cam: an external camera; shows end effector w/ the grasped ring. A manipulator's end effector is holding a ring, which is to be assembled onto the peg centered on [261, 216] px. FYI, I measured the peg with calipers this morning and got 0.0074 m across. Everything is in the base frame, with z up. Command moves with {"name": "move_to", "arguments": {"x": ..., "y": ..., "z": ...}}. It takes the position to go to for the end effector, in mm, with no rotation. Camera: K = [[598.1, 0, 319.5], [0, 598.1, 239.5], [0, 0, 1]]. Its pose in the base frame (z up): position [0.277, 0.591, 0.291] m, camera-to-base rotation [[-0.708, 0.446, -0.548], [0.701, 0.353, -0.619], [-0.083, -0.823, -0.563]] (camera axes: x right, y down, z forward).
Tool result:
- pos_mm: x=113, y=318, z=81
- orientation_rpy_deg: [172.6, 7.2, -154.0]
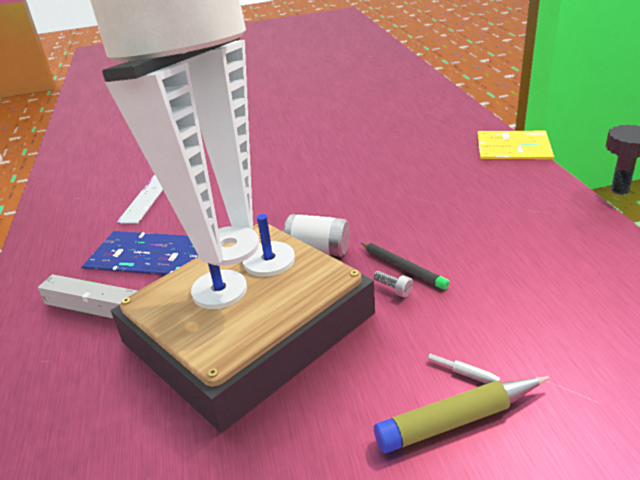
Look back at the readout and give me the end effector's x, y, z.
x=113, y=318, z=81
